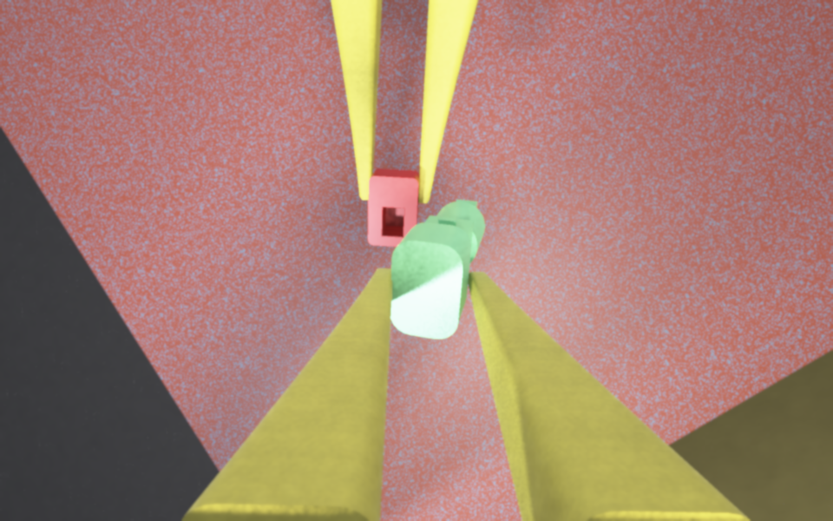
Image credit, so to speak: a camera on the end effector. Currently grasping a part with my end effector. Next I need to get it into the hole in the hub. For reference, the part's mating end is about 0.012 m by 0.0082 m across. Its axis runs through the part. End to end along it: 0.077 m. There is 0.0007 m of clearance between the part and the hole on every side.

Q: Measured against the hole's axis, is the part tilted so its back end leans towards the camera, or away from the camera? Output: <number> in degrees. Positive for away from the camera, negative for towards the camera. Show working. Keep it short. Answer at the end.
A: If it were straight, the part would be seen about 16° from end-on
It's seen about 18° from end-on
Its back end leans 18 - 16 = 2° away from the camera, so its tip points towards the camera
Answer: 2
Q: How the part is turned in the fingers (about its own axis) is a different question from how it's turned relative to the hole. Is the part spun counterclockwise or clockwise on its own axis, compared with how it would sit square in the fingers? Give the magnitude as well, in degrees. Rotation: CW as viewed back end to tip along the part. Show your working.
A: Across its tip, its midline runs from (456, 213) to (475, 215)
Square in the fingers, that would run from (456, 213) to (475, 215)
So it's rolled about 0°
Answer: 0 degrees
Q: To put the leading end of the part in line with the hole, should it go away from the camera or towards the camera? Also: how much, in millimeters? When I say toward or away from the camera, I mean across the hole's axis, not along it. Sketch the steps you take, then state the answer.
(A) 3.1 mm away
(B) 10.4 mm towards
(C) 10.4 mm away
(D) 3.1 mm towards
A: Tip at (466, 214), hole at (393, 222)
Gap along the axis ≈ 12.5 mm
Pushed straight in, it lands at (464, 206)
Its miss has a component of 22.8 px towards the camera
Scale that way ≈ 2.19 px/mm
Offset = 22.8 / 2.19 = 10.4 mm
Answer: C
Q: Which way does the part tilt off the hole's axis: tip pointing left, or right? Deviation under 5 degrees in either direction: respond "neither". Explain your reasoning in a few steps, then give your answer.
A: Tip at (466, 214)
50 mm back along its center line: (443, 256)
If it were straight, that would be at (472, 258)
The difference has a component of 29.2 px left
At about 3.11 px/mm, that's 29.2 / 3.11 = 9.4 mm
Its back end leans asin(9.4 / 50) = 11° that way, so its tip points right
Answer: Right
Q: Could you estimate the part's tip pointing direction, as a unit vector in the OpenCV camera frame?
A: [0.24, -0.36, 0.90]
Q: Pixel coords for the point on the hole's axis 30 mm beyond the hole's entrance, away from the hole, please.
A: (385, 245)
